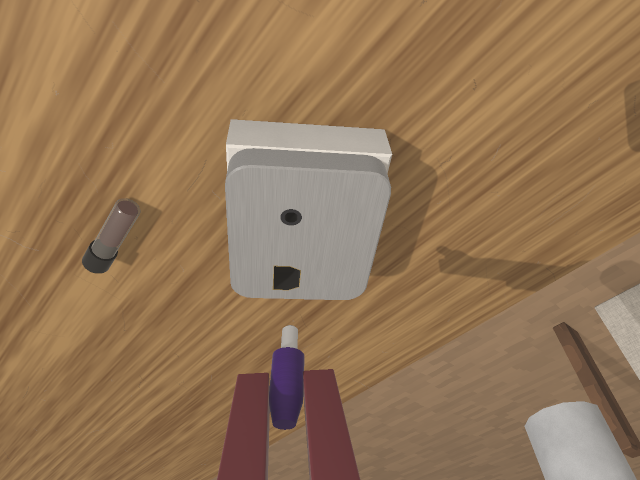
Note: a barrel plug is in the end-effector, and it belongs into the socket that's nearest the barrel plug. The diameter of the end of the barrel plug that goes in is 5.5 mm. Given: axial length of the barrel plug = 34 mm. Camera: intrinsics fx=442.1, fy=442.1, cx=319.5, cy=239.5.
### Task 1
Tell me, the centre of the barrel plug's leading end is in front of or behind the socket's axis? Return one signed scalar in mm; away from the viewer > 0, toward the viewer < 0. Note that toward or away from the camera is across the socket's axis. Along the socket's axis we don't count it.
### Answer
0.7
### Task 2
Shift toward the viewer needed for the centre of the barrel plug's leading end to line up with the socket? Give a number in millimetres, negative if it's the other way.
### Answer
0.7
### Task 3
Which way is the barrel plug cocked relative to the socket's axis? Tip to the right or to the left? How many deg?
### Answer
right, 3°
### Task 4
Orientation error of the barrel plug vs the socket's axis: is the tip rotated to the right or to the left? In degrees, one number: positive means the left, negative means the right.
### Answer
-3
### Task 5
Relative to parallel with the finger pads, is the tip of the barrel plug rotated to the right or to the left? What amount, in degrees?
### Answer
right, 5°
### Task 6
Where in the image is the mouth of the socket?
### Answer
(291, 217)
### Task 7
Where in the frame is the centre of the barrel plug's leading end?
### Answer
(290, 328)
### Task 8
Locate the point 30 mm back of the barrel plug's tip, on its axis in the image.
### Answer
(285, 411)
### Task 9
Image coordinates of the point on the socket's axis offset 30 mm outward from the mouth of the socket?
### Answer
(291, 266)
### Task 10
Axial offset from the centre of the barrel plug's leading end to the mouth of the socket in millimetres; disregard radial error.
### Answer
58.7 mm
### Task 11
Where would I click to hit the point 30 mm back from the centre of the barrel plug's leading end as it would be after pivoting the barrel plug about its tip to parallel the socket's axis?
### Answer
(290, 411)
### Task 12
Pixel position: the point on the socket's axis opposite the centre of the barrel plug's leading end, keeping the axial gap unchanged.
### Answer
(291, 327)
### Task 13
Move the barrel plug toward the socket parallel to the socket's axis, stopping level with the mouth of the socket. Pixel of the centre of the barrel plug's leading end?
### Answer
(290, 218)
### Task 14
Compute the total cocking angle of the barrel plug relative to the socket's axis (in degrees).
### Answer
3°
